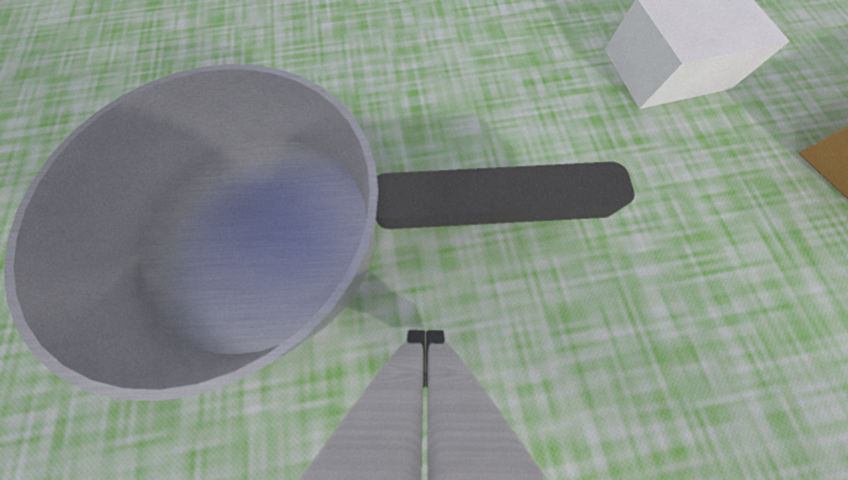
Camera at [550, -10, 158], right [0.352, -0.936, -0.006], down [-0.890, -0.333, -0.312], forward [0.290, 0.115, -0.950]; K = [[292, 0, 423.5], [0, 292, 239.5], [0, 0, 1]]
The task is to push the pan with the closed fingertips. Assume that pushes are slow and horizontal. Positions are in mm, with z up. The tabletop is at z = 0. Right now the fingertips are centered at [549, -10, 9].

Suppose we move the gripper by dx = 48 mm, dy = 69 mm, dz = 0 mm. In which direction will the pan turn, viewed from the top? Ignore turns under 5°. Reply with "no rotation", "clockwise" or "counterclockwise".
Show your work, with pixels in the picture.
The push goes from [425, 337] to [339, 206].
In the picture, it goes mostly up.
The center of mass is at [256, 225]. Projected to the push's height, it's at [264, 230].
The push's line passes right of the center of mass.
Pushing up, right of the center of mass, turns it counterclockwise.
Answer: counterclockwise
